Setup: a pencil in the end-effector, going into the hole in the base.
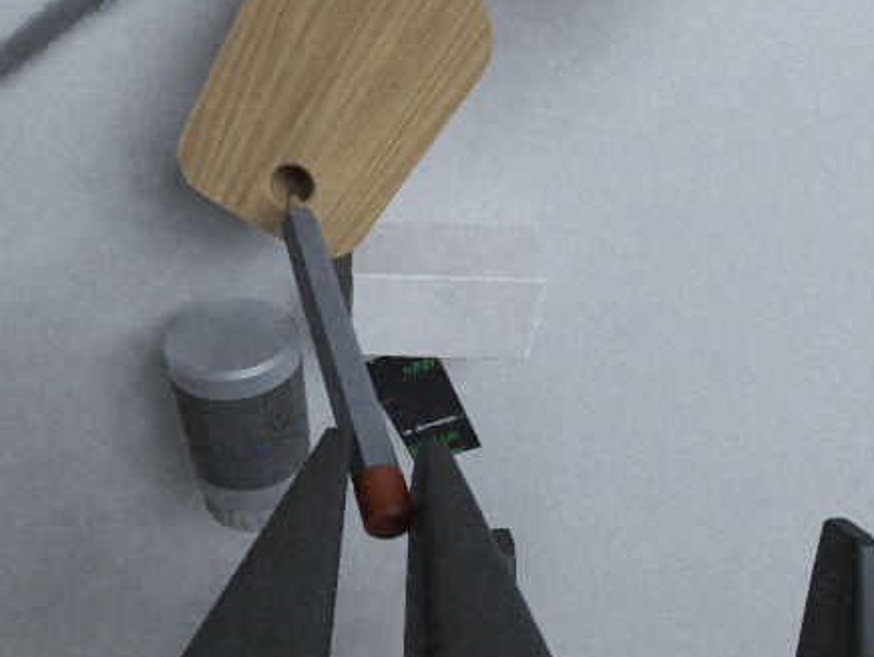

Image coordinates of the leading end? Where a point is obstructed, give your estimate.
(289, 192)
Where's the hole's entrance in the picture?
(290, 188)
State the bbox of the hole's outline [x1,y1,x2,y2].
[269, 167, 311, 208]
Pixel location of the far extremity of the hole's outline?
(286, 208)
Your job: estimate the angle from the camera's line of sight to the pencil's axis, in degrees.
33
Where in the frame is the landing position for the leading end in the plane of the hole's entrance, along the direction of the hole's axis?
(290, 188)
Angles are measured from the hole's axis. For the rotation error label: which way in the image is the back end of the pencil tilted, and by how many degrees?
Right, 15°
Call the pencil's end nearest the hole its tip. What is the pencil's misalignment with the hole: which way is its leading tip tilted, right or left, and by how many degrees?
Left, 15 degrees
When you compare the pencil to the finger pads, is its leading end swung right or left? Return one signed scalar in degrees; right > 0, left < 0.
-17
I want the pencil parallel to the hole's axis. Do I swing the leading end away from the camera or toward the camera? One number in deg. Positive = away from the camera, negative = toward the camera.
3
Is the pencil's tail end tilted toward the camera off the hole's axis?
No
